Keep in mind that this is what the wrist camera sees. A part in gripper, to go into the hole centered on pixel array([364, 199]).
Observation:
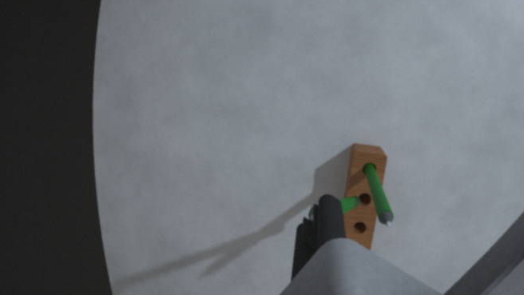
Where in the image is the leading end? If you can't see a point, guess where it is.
x=354, y=201
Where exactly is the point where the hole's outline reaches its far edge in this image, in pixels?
x=365, y=205
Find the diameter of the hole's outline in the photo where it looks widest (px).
14 px
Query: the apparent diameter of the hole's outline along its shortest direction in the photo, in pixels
13 px
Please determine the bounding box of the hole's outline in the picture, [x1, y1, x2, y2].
[357, 192, 371, 205]
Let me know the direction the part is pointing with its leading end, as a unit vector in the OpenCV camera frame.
[0.21, -0.03, 0.98]
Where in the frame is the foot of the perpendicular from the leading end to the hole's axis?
x=367, y=212
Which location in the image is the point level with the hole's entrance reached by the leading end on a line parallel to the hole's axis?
x=353, y=188
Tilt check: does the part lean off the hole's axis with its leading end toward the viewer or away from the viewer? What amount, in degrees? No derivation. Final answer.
Away, 18.3°
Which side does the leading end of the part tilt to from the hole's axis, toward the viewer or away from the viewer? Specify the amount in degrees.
Away, 18.3°
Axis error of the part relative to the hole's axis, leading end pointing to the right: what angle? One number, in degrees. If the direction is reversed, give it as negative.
5.7
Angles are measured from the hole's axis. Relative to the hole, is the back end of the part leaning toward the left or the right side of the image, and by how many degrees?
Toward the left side, 5.7 degrees
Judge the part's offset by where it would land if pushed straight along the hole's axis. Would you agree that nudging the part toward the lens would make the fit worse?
Yes
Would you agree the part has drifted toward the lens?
Yes
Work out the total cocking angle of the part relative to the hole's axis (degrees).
19.2°
